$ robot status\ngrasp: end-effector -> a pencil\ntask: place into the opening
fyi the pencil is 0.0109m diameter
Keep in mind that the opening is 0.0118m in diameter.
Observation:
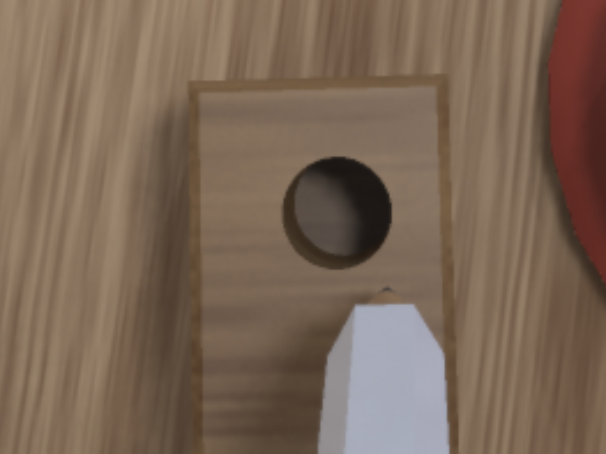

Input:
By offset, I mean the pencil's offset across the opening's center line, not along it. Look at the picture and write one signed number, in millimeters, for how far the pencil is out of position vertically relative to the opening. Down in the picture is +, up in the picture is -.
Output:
+7.5 mm

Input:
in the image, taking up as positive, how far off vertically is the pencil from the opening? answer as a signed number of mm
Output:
-7.5 mm

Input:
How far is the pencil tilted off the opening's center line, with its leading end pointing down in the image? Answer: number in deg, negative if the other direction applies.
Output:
-11

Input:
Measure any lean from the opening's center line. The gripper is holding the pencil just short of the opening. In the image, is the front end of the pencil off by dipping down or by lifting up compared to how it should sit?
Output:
up

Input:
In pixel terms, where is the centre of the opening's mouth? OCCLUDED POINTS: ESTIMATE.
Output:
(336, 213)

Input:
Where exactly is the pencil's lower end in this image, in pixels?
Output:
(387, 292)

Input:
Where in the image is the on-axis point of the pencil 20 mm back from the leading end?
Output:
(385, 348)

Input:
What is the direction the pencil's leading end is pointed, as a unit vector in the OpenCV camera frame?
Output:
[0.00, 0.00, 1.00]

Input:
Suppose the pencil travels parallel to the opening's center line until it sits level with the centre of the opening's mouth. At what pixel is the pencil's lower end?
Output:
(389, 284)
